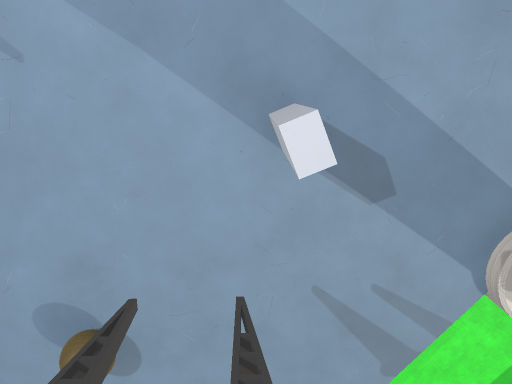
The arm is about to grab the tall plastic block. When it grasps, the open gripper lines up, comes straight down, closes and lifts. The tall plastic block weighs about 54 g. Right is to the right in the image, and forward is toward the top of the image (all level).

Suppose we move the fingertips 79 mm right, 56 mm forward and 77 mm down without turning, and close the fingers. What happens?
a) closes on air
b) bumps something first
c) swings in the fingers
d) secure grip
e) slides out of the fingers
b

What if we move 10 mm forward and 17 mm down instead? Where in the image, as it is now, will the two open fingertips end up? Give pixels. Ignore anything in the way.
(146, 263) and (237, 261)

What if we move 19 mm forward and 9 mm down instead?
(139, 251) and (236, 249)

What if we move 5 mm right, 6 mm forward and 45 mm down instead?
(171, 246) and (249, 245)

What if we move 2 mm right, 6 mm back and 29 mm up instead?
(121, 365) and (240, 362)

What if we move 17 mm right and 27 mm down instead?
(190, 272) and (274, 270)

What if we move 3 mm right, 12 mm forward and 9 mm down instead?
(149, 267) and (244, 265)

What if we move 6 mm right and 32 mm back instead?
(157, 370) and (251, 368)
